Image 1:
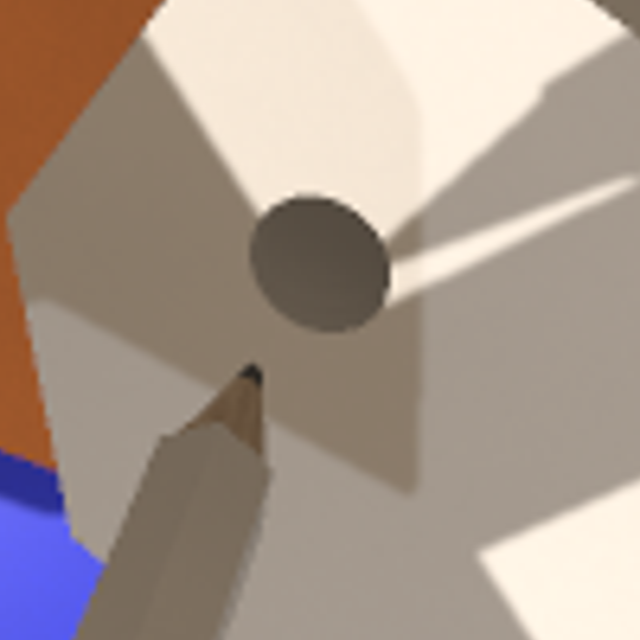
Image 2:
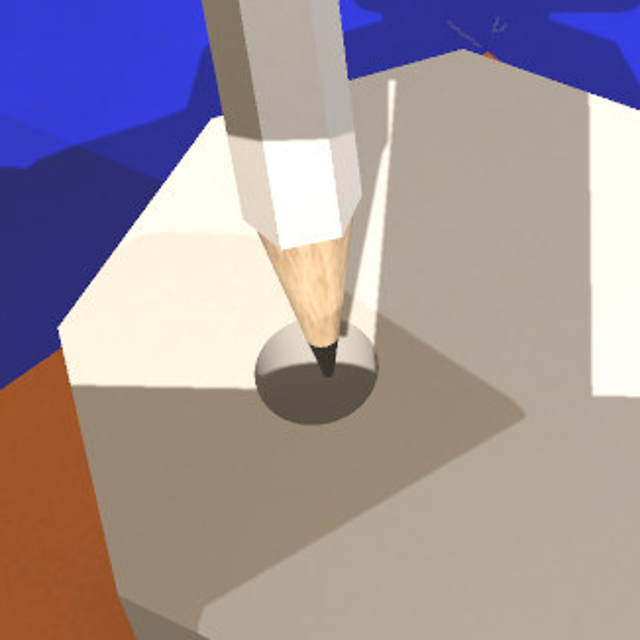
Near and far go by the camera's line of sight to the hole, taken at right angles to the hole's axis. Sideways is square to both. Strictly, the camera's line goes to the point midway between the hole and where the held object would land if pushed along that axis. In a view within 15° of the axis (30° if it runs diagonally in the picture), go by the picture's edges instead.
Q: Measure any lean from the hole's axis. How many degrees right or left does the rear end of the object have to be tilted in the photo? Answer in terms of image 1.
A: 2.9° left.
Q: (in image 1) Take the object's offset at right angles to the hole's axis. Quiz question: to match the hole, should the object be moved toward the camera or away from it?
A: Toward it
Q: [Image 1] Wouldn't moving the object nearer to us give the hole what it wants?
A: Yes
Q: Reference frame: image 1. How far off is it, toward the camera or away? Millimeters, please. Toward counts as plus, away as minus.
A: -5 mm
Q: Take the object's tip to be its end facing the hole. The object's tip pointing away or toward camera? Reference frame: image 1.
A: away
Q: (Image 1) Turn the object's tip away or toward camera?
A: toward
